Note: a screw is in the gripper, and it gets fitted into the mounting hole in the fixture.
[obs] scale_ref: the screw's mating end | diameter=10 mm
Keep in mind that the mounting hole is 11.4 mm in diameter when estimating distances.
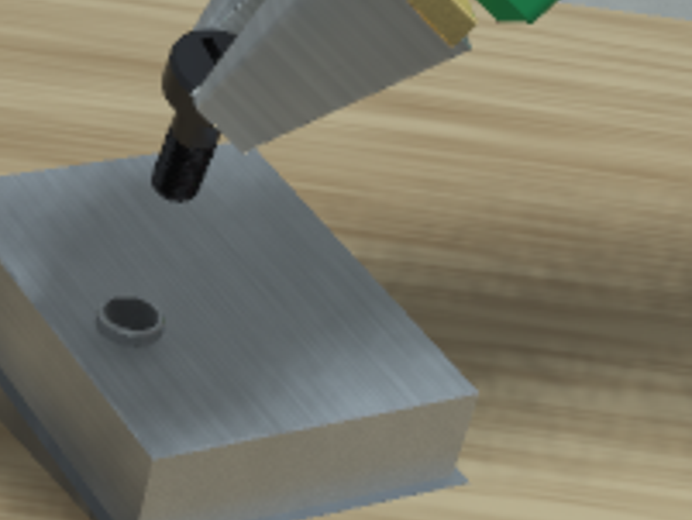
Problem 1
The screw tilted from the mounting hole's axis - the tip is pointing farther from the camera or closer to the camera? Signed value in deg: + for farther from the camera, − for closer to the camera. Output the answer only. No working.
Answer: 15

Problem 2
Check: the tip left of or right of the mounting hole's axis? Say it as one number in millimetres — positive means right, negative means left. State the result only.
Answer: 2.9

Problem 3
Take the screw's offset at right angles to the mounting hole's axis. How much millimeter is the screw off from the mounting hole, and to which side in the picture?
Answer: 2.9 mm to the right

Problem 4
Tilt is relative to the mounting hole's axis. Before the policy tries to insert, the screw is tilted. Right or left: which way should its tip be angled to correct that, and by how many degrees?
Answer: Right, 6 degrees

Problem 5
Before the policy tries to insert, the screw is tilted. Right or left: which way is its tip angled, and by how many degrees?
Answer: Left, 6 degrees

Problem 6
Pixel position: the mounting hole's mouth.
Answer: (131, 313)

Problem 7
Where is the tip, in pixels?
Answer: (174, 184)

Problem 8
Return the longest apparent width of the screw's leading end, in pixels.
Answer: 49

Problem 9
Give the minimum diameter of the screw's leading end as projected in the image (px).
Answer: 36

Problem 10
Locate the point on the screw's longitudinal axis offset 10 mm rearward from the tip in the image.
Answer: (187, 149)

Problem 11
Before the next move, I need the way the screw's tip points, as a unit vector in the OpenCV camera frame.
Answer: [-0.22, 0.50, 0.84]

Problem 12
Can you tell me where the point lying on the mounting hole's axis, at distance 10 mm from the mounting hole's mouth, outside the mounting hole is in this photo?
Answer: (140, 273)

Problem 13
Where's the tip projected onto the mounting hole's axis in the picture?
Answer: (159, 182)

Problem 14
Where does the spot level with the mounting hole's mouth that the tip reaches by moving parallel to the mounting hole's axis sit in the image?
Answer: (145, 315)
